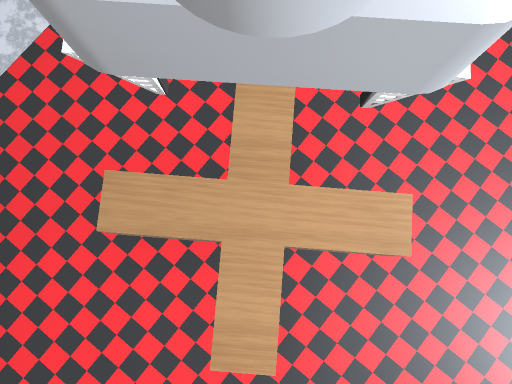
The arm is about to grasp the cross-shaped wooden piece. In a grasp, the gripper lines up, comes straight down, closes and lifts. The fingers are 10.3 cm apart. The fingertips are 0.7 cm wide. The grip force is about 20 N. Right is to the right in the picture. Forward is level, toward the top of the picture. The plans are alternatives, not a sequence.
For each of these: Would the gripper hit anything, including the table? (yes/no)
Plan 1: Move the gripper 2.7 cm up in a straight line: no
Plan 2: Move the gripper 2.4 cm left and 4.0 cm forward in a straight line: no
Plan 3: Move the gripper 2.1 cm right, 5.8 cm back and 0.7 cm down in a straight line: yes
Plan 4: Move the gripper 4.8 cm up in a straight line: no
